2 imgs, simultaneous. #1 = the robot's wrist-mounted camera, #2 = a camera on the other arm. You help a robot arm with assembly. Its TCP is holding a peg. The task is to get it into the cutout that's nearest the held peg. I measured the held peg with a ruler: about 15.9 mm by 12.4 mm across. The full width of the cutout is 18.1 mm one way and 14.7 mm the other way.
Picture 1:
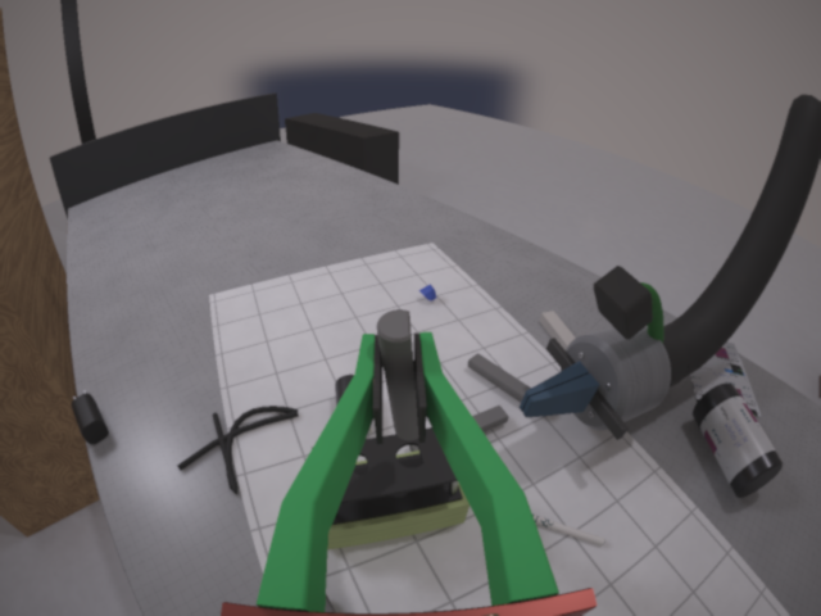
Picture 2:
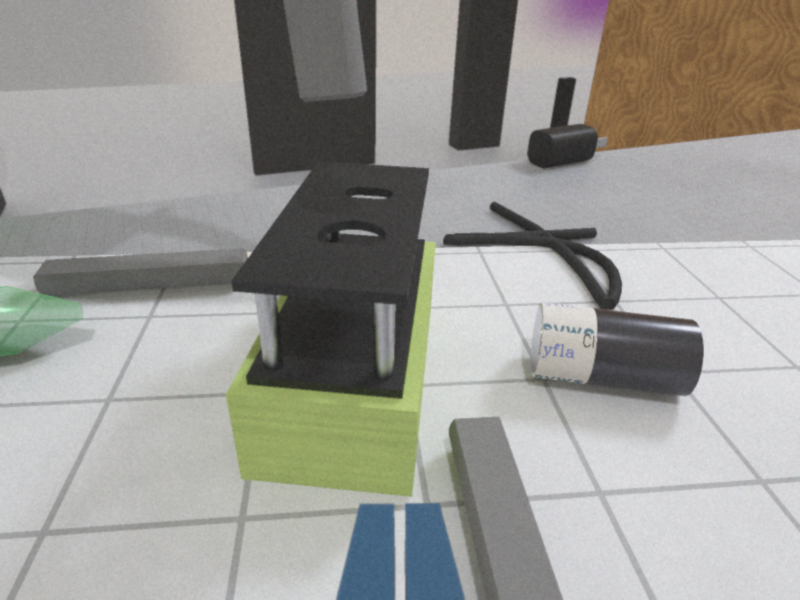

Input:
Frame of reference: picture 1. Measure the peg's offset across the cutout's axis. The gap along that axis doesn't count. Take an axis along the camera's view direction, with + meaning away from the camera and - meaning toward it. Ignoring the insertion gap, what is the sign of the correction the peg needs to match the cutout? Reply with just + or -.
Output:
+
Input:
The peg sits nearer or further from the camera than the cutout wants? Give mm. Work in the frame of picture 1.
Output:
Nearer, 5 mm.
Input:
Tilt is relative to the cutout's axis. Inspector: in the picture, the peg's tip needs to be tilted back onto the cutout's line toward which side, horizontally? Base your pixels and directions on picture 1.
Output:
Left
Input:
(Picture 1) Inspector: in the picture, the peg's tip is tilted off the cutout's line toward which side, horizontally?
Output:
Right
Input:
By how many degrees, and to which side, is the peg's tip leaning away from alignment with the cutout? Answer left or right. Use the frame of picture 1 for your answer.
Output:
4 degrees, right
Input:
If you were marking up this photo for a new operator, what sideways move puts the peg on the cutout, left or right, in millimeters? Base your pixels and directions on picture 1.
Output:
Right, 2 mm
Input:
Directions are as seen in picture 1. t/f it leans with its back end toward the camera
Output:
true
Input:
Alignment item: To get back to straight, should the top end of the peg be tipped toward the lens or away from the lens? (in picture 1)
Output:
The top end should be tipped 10° away from the lens.
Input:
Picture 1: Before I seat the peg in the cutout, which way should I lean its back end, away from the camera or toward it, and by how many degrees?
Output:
Away from the camera, by 10 degrees.
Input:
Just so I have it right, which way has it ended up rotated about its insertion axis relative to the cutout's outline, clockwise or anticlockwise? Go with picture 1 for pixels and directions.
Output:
Clockwise
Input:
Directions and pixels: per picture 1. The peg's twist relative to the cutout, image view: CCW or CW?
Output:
CW
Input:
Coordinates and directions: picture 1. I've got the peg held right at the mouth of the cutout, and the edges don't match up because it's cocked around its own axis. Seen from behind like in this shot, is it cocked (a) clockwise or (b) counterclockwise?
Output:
a
